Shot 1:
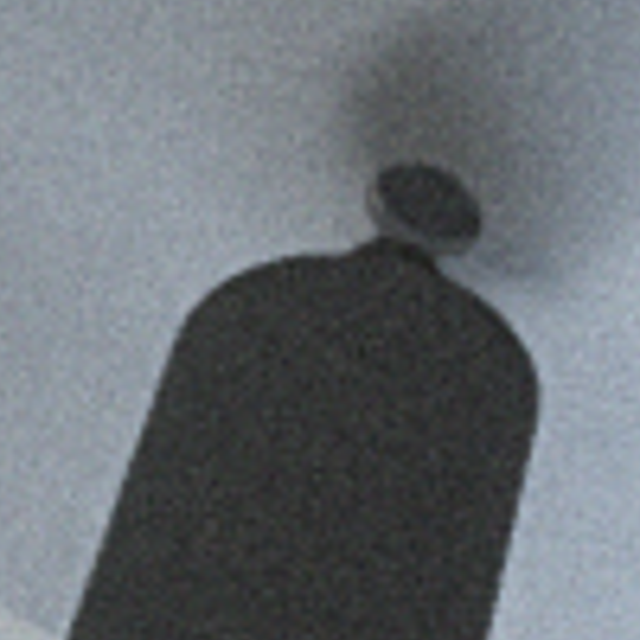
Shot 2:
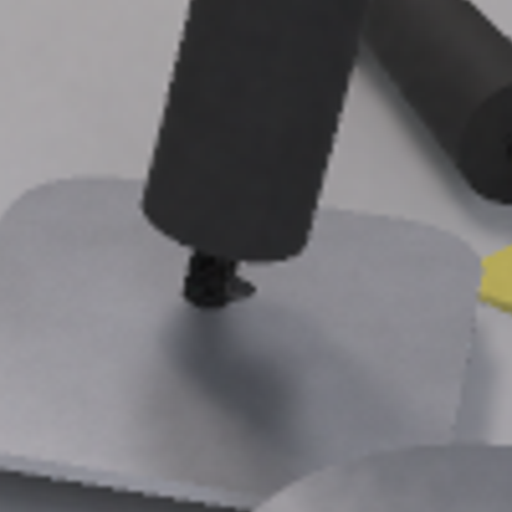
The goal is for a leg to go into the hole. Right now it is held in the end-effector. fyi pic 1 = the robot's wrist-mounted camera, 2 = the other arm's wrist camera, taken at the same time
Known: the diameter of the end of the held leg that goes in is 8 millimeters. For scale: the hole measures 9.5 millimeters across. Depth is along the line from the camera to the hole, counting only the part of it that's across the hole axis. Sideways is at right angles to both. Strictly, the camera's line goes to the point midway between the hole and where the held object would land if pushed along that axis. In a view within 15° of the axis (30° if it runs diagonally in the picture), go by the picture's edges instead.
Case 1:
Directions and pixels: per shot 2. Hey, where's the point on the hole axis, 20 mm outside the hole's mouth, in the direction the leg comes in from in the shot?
(234, 175)
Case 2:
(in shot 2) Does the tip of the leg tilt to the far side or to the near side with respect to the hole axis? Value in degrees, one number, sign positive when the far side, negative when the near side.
1
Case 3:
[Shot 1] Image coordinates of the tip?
(392, 273)
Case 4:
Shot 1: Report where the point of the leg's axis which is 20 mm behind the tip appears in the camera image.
(343, 439)
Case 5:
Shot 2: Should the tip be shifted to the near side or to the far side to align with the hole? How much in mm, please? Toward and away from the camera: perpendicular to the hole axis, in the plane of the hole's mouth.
5.9 mm to the far side
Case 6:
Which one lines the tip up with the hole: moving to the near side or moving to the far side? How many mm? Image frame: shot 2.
5.9 mm to the far side
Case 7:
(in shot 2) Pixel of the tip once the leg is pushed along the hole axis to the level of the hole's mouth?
(204, 303)
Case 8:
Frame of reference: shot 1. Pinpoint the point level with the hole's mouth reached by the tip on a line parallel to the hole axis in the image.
(395, 267)
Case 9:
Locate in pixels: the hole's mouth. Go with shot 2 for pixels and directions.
(226, 288)
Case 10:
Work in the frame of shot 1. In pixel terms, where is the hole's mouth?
(424, 211)
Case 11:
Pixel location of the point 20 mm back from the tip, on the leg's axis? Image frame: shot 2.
(233, 188)
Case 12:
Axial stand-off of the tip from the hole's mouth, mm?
0.7 mm
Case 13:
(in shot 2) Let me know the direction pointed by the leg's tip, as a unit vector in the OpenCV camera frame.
[-0.23, 0.83, 0.51]
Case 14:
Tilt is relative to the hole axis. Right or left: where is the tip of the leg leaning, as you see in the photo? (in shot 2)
left
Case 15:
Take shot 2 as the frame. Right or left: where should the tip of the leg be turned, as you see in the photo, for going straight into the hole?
right
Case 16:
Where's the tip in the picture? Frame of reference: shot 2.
(205, 299)
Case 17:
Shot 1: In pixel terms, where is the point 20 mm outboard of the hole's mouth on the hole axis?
(332, 371)
